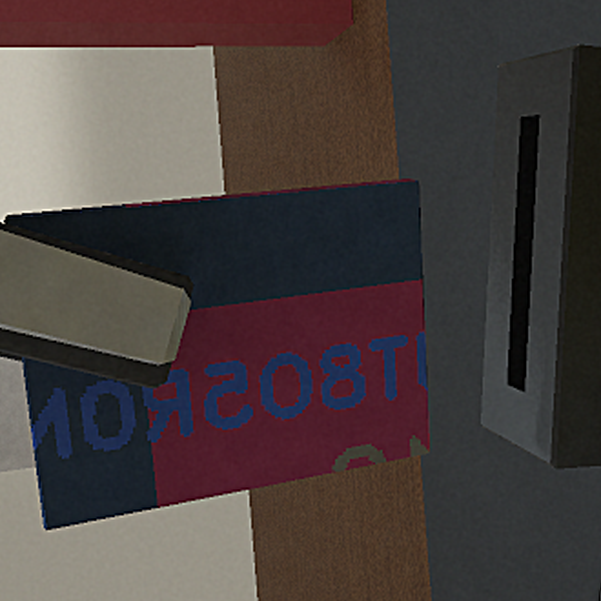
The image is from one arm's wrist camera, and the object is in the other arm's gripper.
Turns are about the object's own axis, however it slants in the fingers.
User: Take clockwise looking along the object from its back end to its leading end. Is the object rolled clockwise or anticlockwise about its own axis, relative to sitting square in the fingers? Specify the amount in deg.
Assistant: 18 deg clockwise
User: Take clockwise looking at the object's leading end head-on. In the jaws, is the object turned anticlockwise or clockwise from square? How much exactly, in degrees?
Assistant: 18 deg anticlockwise
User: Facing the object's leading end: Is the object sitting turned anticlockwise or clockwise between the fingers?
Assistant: anticlockwise
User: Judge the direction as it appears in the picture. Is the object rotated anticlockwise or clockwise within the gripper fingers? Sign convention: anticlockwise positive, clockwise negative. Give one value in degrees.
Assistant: -18
